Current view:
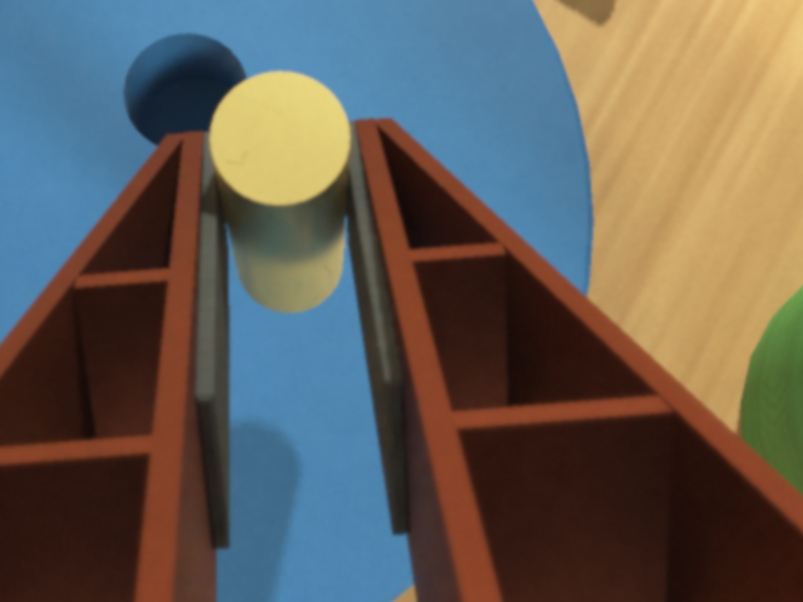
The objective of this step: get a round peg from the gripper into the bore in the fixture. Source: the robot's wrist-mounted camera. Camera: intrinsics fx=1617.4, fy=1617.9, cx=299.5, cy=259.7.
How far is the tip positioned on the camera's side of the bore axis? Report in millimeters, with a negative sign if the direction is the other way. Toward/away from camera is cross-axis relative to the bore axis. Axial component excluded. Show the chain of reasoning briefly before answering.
Tip at [289, 260], bore at [186, 92]
Gap along the axis ≈ 11.5 mm
Pushed straight in, it lands at [291, 289]
Its miss has a component of 212.7 px towards the camera
Scale that way ≈ 9.78 px/mm
Offset = 212.7 / 9.78 = 21.7 mm
Answer: 21.7
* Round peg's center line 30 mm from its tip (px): [281, 160]
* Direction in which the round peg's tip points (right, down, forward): [0.01, 0.24, 0.97]
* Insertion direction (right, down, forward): [0.01, 0.24, 0.97]
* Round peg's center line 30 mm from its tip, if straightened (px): [281, 160]
